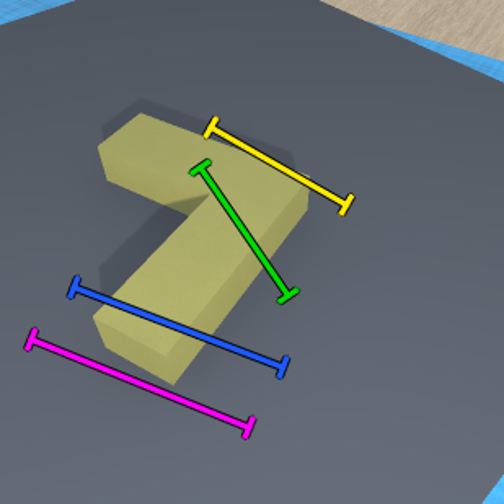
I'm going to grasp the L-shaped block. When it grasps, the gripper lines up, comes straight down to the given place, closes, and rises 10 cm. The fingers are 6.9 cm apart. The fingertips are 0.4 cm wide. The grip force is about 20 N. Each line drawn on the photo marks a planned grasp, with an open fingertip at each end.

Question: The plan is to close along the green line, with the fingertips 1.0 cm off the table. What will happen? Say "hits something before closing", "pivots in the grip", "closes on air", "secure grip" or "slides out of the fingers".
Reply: hits something before closing
